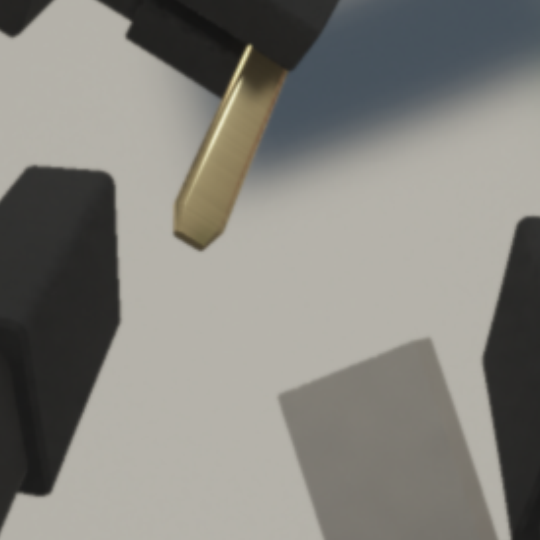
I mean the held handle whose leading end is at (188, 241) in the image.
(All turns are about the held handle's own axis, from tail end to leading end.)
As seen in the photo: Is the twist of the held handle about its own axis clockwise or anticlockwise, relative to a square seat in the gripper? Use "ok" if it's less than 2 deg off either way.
clockwise
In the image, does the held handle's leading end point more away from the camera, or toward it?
toward
